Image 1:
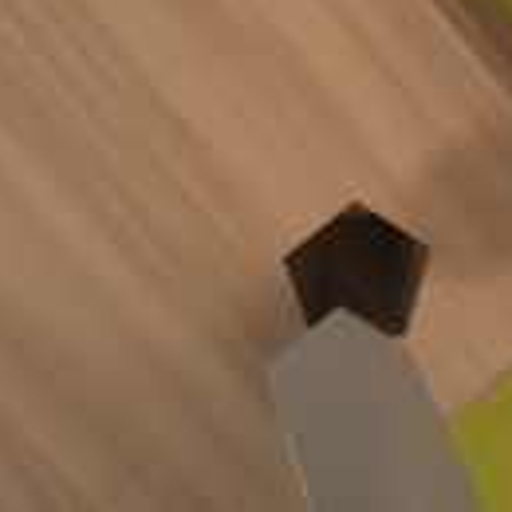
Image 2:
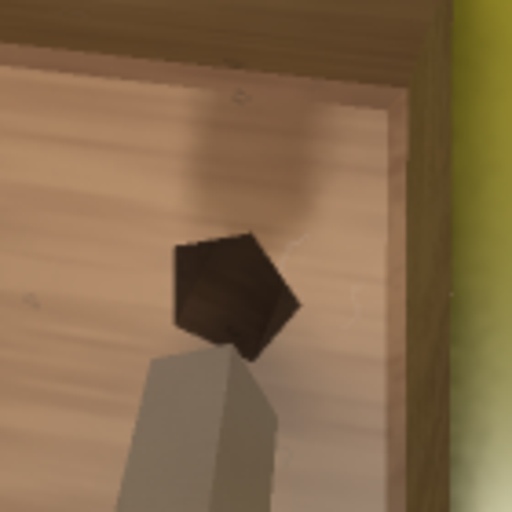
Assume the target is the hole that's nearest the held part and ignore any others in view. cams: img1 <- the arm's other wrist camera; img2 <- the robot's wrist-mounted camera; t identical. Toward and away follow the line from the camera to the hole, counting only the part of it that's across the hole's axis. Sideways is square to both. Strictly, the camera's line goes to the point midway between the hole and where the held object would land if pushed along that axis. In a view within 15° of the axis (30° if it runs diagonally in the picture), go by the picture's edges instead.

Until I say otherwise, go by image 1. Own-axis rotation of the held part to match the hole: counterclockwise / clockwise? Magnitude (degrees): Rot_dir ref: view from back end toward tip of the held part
counterclockwise, 3°

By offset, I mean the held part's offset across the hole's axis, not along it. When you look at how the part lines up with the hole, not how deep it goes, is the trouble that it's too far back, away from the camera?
Yes

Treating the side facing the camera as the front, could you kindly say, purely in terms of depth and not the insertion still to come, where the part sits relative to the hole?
Behind it

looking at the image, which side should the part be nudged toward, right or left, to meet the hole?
right

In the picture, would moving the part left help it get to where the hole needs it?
No

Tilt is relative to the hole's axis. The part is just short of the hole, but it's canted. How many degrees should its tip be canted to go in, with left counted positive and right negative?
-11°

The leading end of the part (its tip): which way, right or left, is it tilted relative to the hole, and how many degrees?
Left, 11°

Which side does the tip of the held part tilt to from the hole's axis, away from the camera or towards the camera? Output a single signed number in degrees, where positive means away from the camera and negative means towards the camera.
-5

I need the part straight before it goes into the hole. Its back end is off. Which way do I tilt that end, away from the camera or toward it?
Toward the camera.
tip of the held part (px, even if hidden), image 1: (335, 377)
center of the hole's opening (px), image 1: (357, 277)
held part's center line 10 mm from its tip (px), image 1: (371, 468)
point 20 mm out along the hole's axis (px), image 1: (370, 426)
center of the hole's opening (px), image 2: (230, 294)
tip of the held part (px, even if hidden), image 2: (206, 404)
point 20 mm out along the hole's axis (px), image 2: (155, 458)
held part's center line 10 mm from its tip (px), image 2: (193, 482)
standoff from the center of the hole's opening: 9.5 mm
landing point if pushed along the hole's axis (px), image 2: (238, 330)
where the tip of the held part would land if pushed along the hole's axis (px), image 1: (331, 309)

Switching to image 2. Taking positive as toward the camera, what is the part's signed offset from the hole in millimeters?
-2.4 mm

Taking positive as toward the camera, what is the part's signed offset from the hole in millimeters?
-2.4 mm
